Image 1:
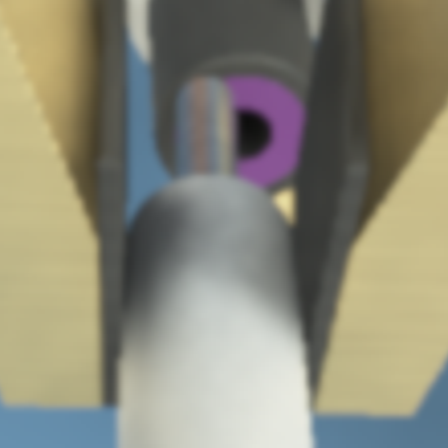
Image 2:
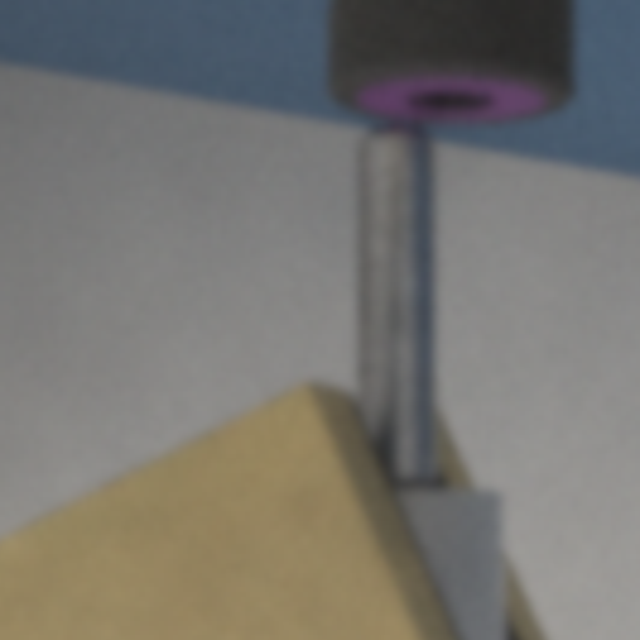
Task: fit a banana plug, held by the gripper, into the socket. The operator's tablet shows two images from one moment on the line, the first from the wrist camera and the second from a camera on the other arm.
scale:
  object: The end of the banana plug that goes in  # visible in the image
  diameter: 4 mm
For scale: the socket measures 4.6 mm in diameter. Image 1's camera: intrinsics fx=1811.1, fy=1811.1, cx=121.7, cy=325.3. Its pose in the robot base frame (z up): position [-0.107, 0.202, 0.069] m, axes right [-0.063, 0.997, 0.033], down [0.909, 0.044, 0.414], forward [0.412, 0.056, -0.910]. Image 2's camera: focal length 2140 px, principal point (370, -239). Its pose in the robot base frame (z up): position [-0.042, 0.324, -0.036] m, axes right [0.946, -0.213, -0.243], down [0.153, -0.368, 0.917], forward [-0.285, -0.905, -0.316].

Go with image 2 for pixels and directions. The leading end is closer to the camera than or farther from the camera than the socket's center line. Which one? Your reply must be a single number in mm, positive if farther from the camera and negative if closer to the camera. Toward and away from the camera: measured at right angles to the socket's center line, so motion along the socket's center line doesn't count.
3.6
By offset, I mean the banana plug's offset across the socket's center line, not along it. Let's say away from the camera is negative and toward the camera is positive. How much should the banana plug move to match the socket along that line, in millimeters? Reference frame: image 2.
+3.6 mm
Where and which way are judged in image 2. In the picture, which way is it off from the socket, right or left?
left
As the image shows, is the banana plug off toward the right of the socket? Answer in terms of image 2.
No
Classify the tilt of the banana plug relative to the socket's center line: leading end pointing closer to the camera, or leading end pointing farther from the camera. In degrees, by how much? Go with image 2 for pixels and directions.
Closer, 2°
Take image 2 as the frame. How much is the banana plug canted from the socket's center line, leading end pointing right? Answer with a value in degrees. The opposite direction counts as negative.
-1
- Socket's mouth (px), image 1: (241, 134)
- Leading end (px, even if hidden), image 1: (206, 97)
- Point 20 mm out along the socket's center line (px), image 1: (263, 301)
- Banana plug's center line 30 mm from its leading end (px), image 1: (212, 365)
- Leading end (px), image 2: (397, 129)
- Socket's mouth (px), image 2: (451, 100)
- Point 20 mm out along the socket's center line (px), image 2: (449, 513)
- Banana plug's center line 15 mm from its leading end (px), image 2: (396, 427)
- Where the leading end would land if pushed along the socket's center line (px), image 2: (397, 114)
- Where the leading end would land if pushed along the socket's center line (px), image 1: (205, 91)
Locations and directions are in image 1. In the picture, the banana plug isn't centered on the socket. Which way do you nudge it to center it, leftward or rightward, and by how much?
Rightward, 2.2 mm
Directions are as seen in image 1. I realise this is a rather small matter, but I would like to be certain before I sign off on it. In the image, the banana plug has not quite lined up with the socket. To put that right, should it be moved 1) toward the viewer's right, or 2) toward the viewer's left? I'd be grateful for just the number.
1
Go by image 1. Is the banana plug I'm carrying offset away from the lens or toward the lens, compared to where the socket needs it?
It's offset toward the lens.
